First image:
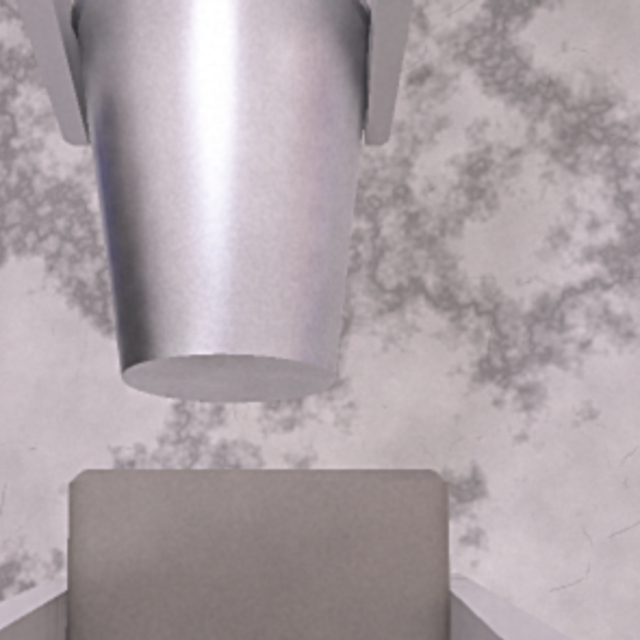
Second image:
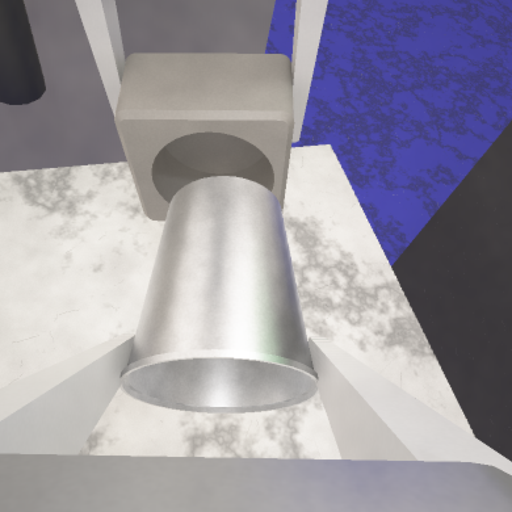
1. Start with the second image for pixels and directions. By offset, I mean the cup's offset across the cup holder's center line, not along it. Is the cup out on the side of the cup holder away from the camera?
No
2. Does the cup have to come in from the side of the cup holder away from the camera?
No
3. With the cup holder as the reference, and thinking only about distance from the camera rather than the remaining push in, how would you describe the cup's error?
Closer to the camera than the target
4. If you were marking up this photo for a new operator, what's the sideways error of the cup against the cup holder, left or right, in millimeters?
Right, 6 mm
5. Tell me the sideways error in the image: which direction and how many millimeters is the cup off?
Right, 6 mm
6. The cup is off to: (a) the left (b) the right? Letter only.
b
